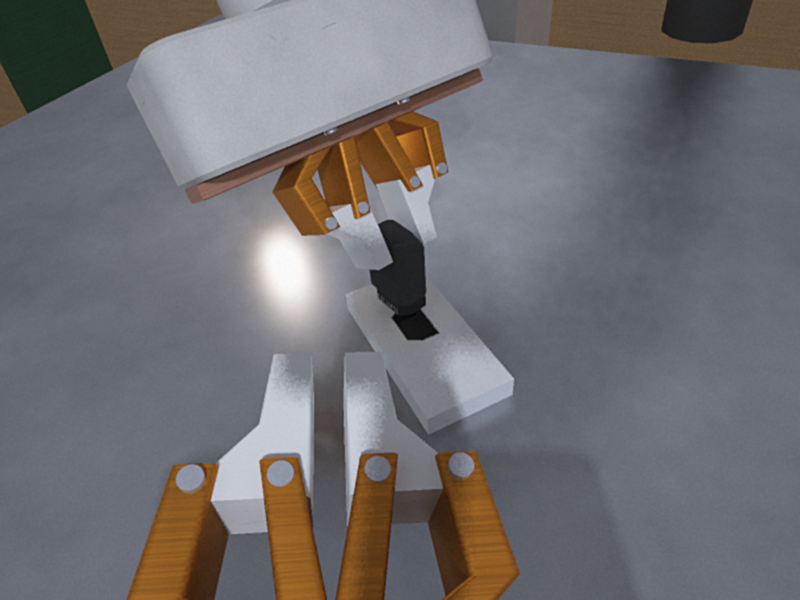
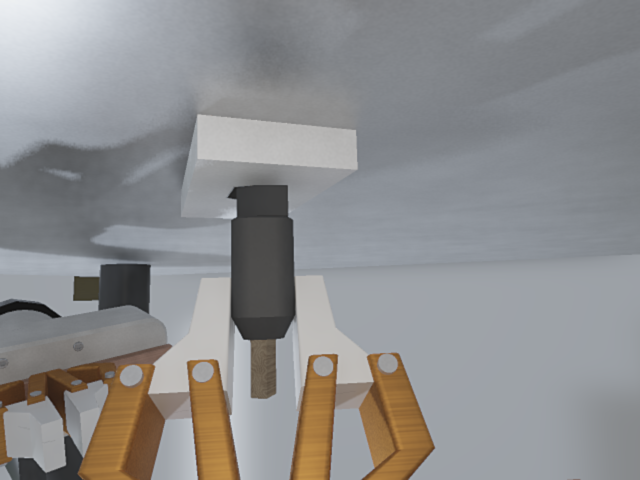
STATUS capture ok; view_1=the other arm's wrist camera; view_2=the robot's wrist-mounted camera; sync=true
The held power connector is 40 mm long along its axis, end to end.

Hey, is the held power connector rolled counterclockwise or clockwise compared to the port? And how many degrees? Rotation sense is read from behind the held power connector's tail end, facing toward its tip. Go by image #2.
counterclockwise, 12.3°

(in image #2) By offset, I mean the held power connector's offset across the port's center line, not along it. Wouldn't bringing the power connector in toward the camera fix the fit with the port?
No

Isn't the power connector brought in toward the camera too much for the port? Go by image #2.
Yes

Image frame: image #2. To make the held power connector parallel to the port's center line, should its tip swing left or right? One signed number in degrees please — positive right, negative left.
0.0

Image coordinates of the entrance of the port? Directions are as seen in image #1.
(413, 322)

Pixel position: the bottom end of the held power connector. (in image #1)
(399, 300)

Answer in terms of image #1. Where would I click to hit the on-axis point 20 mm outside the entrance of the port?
(411, 290)

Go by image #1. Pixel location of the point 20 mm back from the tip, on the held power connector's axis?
(396, 267)

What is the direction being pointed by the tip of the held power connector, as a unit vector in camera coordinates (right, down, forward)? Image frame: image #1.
[0.07, 0.73, 0.68]

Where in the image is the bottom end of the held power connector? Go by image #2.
(262, 193)

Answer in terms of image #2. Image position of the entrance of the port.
(252, 193)

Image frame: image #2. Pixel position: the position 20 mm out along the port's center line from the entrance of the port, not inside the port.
(253, 256)

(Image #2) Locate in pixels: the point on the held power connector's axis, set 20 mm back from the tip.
(262, 263)

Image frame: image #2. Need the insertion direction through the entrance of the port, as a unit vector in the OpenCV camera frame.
[-0.03, -0.99, 0.12]

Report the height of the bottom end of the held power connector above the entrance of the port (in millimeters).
3.0 mm

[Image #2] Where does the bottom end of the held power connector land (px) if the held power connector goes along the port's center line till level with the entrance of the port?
(261, 183)

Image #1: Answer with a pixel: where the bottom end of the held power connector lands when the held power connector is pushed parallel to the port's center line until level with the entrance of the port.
(399, 304)
